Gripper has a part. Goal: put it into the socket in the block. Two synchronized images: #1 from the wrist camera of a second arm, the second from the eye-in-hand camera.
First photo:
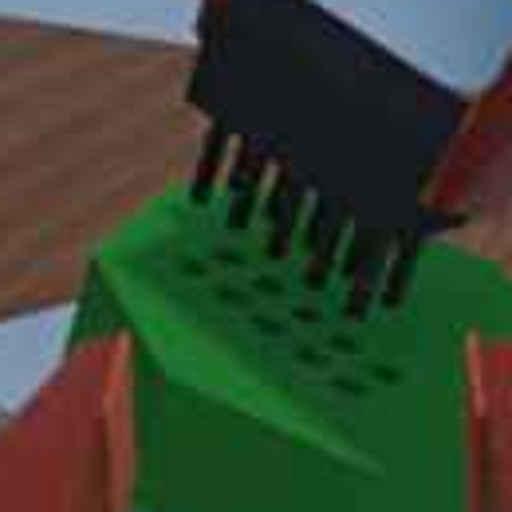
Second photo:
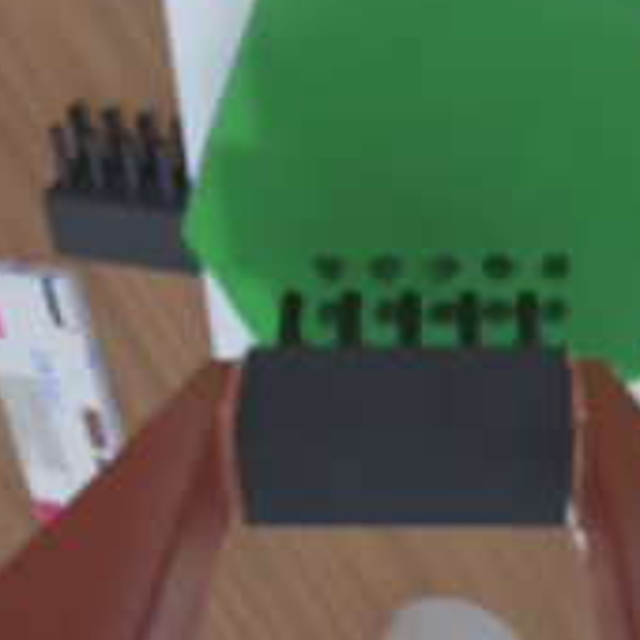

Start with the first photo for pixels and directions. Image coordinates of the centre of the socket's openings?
(288, 318)
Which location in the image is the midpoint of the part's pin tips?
(292, 250)
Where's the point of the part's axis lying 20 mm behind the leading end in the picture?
(334, 129)
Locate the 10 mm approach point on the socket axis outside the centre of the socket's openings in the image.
(308, 260)
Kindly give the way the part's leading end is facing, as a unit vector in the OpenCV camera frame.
[-0.31, 0.82, 0.48]
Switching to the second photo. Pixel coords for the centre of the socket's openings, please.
(442, 291)
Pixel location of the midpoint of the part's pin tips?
(410, 321)
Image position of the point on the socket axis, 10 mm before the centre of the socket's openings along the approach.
(441, 336)
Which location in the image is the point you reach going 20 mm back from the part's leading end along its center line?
(407, 420)
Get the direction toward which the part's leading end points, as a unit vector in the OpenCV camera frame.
[0.00, -0.64, 0.77]
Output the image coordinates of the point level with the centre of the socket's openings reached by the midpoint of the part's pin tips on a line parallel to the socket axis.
(411, 283)
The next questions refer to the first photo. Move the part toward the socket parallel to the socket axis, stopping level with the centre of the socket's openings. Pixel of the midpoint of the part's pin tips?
(274, 300)
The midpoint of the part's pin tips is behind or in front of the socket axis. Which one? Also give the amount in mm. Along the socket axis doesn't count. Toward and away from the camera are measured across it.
Behind, 3.8 mm
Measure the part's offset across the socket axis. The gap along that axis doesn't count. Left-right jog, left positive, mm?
-2.7 mm
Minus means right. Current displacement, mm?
2.7 mm
